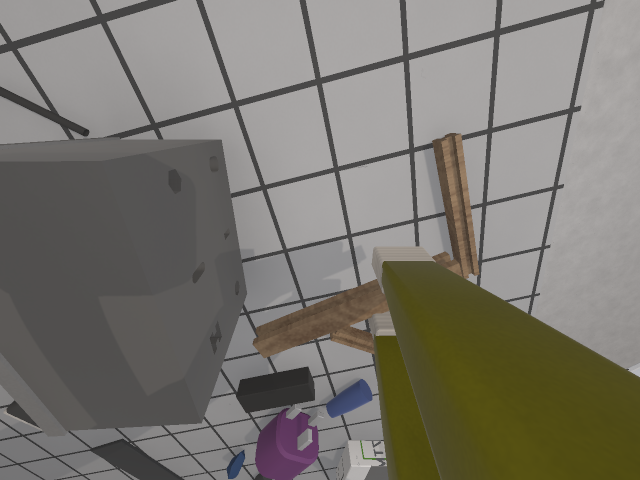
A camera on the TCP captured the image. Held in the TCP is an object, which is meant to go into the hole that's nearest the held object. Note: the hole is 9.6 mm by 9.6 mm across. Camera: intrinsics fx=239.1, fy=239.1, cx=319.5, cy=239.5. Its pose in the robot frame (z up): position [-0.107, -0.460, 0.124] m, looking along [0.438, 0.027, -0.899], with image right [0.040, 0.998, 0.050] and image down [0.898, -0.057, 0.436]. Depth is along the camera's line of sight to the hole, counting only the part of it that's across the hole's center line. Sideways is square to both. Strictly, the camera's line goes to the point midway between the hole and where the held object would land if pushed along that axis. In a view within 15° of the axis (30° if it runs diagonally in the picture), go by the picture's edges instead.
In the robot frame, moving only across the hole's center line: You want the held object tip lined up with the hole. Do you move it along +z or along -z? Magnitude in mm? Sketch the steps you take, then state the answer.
Move toward the bottom of the picture ≈ -2.7 mm, along [0.67, -0.03, 0.74]
Move to the far side ≈ -0.9 mm, along [0.74, -0.03, -0.67]
z: -2.7 × 0.74 + -0.9 × -0.67 = -1.4 mm
Answer: 1.4 mm -z
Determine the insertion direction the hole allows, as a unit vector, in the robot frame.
[-0.04, -1.00, 0.00]
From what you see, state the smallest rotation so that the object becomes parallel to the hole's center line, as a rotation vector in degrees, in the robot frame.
[1, 0, -25]
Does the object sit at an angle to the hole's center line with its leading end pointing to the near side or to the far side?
Far side
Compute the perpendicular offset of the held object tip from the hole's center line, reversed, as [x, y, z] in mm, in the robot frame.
[-2.5, 0.1, -1.4]
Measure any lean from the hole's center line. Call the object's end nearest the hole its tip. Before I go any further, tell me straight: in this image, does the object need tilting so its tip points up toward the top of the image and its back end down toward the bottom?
Yes
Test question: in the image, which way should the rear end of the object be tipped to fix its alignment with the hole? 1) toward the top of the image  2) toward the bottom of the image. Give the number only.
2
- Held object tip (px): [260, 342]
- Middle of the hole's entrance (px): [216, 337]
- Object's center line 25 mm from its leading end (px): [313, 321]
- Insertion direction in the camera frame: [-1.00, 0.02, -0.04]
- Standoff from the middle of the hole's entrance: 18.3 mm
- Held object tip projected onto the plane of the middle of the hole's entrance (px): [216, 344]
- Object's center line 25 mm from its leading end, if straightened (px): [319, 340]
